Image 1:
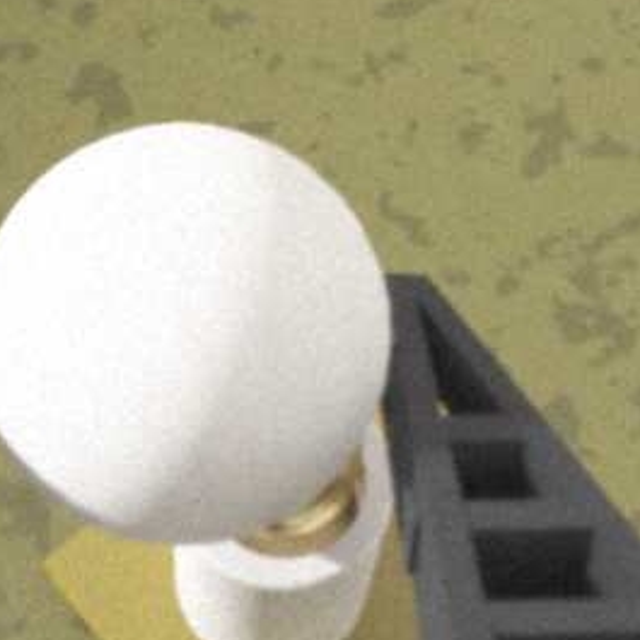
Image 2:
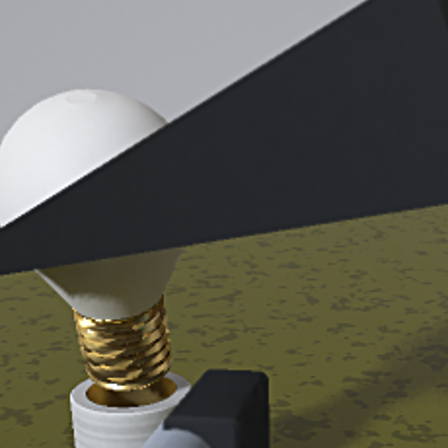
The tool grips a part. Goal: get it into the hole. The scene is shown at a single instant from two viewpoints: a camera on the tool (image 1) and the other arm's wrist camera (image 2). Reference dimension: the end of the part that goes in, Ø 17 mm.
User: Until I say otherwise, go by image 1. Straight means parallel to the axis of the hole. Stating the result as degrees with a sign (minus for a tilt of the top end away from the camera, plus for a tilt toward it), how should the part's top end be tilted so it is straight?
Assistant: -8.0°
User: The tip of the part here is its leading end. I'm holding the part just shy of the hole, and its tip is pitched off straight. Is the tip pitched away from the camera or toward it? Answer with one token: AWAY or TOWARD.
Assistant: AWAY
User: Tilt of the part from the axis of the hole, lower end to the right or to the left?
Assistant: Right
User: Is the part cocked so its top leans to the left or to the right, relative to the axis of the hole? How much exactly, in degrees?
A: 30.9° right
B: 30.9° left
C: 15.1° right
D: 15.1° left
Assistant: D
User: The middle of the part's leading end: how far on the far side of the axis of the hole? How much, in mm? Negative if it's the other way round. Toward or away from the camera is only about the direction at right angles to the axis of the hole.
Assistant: -0.1
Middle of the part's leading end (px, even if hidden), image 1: (286, 459)
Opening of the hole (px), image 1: (283, 477)
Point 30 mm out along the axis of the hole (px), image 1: (299, 350)
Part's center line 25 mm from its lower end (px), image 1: (222, 380)
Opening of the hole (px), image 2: (131, 389)
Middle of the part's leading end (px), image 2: (130, 365)
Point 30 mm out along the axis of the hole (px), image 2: (119, 241)
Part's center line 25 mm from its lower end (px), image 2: (109, 256)
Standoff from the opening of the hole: 5.1 mm
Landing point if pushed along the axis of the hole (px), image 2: (131, 389)
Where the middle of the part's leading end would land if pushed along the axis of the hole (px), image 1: (283, 477)
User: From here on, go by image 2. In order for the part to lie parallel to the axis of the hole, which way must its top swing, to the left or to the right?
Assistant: Right
